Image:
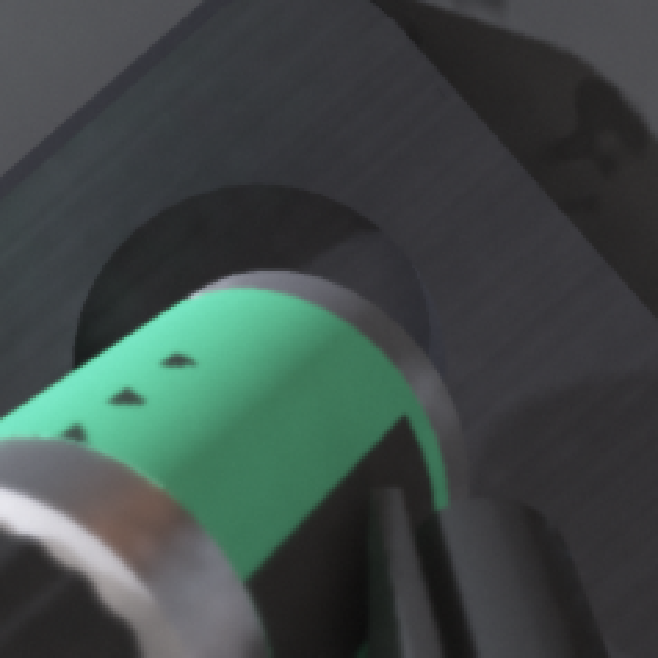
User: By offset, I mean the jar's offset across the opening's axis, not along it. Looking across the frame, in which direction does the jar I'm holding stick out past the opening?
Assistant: To the right.

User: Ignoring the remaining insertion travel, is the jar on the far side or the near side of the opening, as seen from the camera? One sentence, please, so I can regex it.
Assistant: It is on the near side.

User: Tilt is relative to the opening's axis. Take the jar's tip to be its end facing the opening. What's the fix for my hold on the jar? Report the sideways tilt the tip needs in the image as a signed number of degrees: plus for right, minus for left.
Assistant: -26°

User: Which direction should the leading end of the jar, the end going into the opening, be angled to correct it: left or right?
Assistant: left
